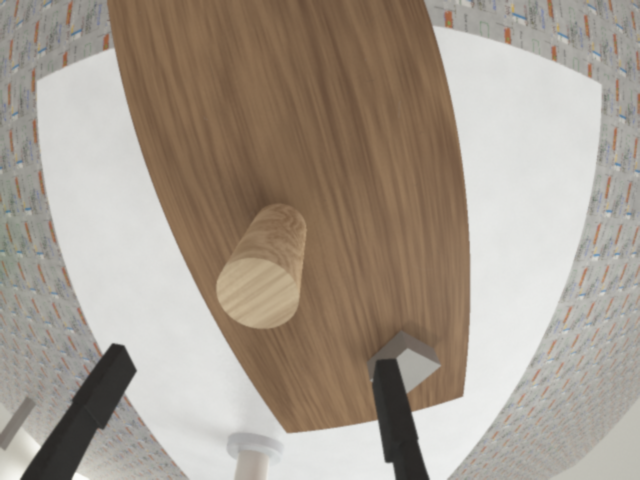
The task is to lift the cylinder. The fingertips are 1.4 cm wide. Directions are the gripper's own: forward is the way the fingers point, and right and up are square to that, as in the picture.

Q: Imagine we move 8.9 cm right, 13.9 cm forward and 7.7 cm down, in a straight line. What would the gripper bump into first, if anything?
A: Nothing
